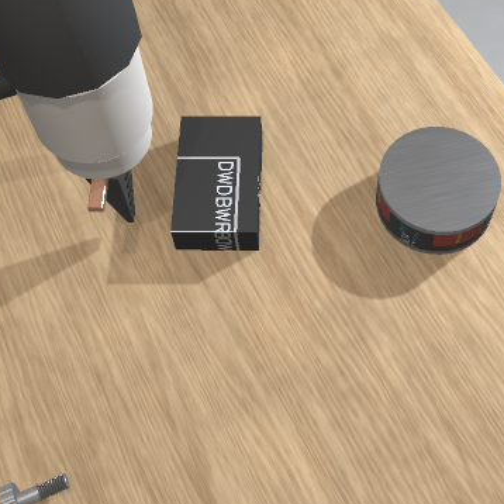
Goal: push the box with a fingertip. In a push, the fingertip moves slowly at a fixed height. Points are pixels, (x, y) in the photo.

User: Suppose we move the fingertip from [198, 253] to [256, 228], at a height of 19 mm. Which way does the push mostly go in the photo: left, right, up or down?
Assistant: right

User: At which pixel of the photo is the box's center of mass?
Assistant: [219, 182]

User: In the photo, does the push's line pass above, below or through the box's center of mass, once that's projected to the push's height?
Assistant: Below it

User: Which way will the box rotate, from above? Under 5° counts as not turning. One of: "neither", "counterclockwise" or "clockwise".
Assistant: counterclockwise
